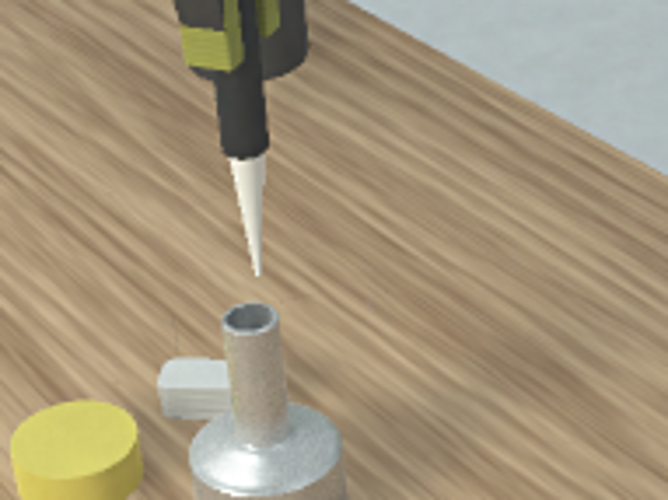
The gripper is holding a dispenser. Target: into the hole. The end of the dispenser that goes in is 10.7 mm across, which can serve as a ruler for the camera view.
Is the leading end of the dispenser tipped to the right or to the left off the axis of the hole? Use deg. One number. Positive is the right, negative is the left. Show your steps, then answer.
Leading end at (259, 275)
50 mm back along its center line: (244, 134)
If it were straight, that would be at (243, 135)
The difference has a component of 1.0 px to the right
At about 3.32 px/mm, that's 1.0 / 3.32 = 0.3 mm
Its top leans asin(0.3 / 50) = 0° that way
Final answer: 0
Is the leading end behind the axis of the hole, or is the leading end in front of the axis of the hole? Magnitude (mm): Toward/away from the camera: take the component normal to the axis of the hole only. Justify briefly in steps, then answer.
Leading end at (259, 275), hole at (249, 317)
Gap along the axis ≈ 17.3 mm
Pushed straight in, it lands at (264, 320)
Its miss has a component of 4.8 px toward the viewer
Scale that way ≈ 1.71 px/mm
Offset = 4.8 / 1.71 = 2.8 mm
Final answer: 2.8 mm in front
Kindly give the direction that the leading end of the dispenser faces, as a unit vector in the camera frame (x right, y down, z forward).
[0.10, 0.82, 0.57]
